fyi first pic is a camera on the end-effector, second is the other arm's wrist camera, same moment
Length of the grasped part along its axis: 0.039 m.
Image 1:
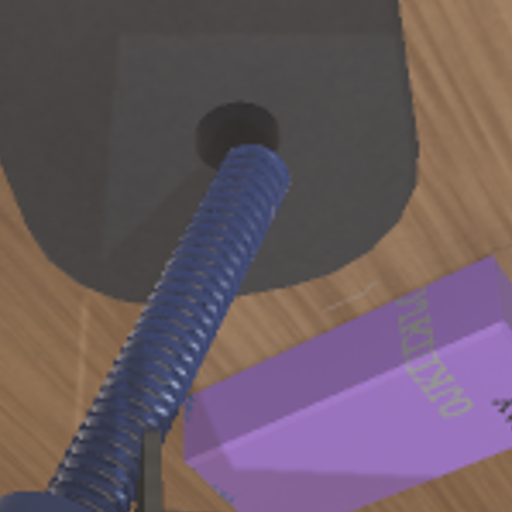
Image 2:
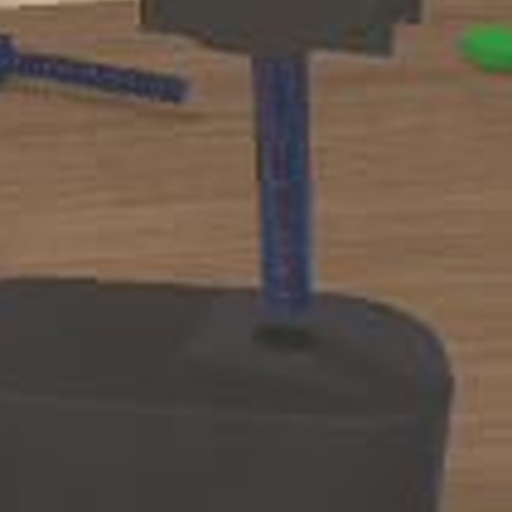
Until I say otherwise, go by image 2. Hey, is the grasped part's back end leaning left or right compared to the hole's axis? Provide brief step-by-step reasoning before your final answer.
Tip at (287, 299)
30 mm back along its center line: (279, 66)
If it were straight, that would be at (309, 13)
The difference has a component of 25.4 px left
At about 11.28 px/mm, that's 25.4 / 11.28 = 2.3 mm
Its back end leans asin(2.3 / 30) = 4° that way, so its tip points right
So: Left
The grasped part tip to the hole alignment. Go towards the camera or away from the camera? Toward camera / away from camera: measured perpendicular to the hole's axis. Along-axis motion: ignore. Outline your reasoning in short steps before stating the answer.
Image 2: tip at (287, 299), hole at (284, 337)
Image 1: tip at (257, 171), hole at (237, 138)
Let g be the gap along the axis, d the offset away from image 2's camera, and s the offset to the right in image 2
s ≈ 0.0 mm
In image 2 it looks 3.9 mm out along the axis: 0.9 g + 0.44 d = 3.9
In image 1 it looks 1.2 mm across the axis (right is positive): 1.0 d + 0.08 s = 1.2
Solving: g = 3.7 mm, d = 1.2 mm
So: Towards
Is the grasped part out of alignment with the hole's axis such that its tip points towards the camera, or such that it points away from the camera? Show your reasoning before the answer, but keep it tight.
If it were straight, the grasped part would be seen about 65° from end-on
It's seen about 45° from end-on
Its back end leans 65 - 45 = 20° towards the camera, so its tip points away from the camera
So: Away
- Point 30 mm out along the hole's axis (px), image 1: (255, 474)
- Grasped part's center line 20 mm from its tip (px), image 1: (153, 373)
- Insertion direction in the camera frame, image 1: [0.01, -0.83, 0.55]
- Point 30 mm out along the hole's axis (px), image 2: (306, 54)
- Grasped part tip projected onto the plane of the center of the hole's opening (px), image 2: (284, 332)
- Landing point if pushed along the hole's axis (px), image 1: (255, 136)
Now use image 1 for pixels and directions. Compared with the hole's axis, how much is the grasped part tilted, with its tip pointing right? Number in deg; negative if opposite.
21
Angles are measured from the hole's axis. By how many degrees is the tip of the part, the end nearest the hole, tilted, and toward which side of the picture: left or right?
21° to the right
